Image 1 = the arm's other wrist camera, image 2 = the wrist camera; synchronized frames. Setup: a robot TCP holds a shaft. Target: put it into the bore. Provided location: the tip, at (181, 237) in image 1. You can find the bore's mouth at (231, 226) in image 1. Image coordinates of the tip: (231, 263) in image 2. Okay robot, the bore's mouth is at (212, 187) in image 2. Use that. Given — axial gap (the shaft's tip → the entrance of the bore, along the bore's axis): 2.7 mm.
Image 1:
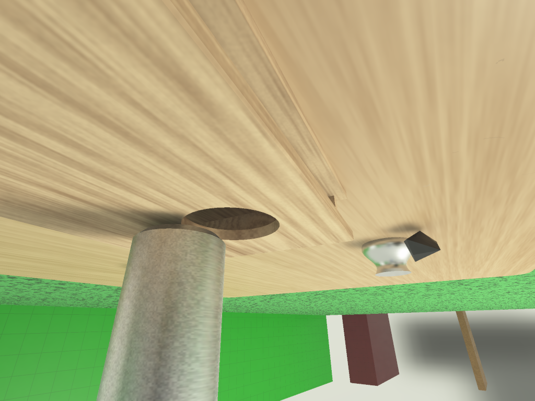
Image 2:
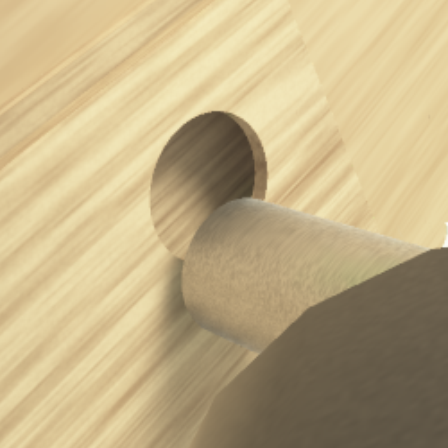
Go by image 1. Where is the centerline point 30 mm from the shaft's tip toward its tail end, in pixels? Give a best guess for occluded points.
(164, 366)
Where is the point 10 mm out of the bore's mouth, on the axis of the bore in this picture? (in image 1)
(229, 263)
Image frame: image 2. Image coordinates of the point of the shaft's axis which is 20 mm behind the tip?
(310, 292)
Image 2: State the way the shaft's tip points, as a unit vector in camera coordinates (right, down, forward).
[-0.72, -0.15, 0.67]
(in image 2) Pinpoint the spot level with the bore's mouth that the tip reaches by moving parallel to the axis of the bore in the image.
(220, 260)
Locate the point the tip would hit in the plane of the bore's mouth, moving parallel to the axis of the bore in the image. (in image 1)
(183, 228)
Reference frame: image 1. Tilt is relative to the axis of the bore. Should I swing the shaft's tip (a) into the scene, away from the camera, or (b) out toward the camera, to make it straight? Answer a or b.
b
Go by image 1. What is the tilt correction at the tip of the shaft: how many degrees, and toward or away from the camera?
3° toward the camera
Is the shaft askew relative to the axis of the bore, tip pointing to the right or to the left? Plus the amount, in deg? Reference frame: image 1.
0°
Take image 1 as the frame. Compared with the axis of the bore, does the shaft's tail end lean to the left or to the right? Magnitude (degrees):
0°
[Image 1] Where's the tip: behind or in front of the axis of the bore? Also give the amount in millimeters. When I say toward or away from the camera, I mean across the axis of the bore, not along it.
Behind, 4 mm
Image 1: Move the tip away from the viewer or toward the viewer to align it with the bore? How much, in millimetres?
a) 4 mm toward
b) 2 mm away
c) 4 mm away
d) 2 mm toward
a
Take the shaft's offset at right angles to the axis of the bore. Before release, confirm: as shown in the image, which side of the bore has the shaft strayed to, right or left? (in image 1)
Left
